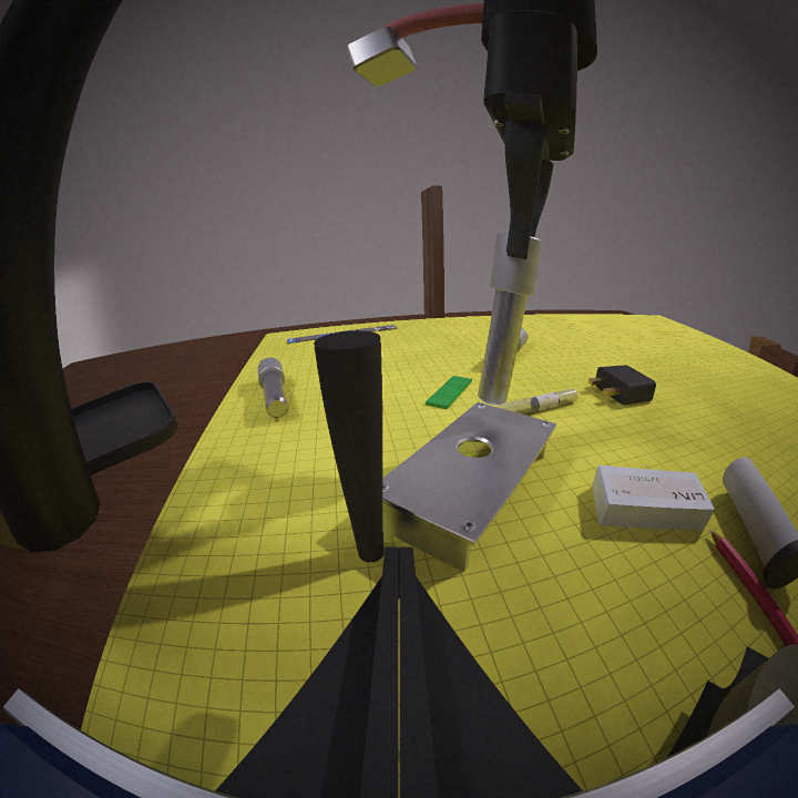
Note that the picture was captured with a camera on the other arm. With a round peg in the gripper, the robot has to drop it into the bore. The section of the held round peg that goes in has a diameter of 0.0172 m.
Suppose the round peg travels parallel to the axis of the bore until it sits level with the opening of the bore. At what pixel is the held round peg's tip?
(489, 418)
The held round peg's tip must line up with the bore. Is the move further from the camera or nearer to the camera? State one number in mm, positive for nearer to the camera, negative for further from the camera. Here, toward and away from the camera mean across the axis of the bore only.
31.6
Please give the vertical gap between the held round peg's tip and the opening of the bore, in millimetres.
11.5
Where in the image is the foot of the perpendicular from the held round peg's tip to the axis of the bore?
(476, 427)
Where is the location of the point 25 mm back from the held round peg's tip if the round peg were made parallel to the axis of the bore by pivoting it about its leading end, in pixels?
(494, 359)
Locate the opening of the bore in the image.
(474, 446)
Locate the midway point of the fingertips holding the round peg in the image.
(519, 259)
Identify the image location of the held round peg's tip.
(491, 400)
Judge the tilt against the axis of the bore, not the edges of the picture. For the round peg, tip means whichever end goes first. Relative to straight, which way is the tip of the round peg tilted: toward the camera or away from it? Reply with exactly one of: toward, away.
toward
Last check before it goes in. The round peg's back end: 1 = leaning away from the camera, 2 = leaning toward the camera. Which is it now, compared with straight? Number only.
1
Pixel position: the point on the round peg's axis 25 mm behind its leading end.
(499, 358)
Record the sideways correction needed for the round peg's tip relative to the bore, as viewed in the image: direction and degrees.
Right, 7°
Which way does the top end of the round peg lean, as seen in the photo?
Right
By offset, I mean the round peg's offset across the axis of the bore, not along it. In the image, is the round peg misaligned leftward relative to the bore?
No
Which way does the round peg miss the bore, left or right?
right
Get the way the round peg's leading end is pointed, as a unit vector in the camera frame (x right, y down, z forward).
[-0.11, 0.93, 0.36]
